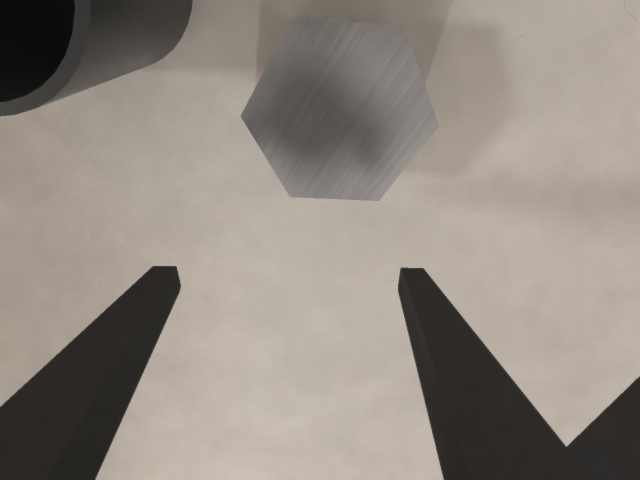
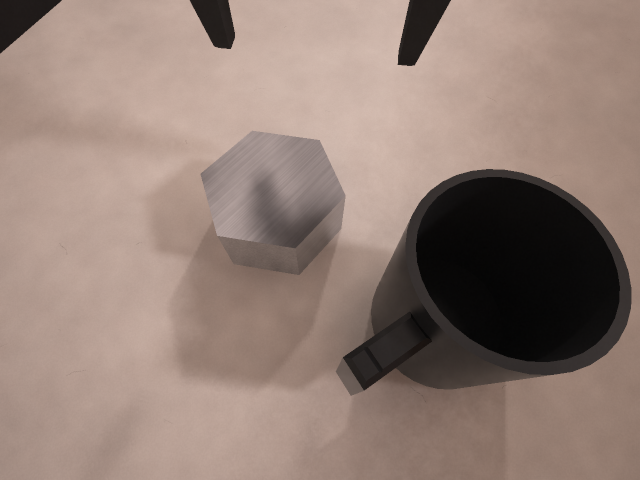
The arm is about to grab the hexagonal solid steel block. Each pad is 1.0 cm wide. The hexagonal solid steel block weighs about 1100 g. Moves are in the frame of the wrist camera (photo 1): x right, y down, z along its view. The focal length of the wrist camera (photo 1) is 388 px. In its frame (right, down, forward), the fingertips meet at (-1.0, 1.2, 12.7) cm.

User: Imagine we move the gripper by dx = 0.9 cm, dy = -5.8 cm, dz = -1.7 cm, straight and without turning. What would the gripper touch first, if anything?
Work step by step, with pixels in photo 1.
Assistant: Path of the gripper's tip: (289, 276) to (317, 78)
Height above the table: 8.8 cm to 7.3 cm
Nothing is in the way.
Answer: Nothing

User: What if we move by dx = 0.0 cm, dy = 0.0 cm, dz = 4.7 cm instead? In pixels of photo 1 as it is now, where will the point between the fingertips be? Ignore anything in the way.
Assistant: (297, 266)

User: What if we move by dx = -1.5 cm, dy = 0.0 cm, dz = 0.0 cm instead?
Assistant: (244, 276)
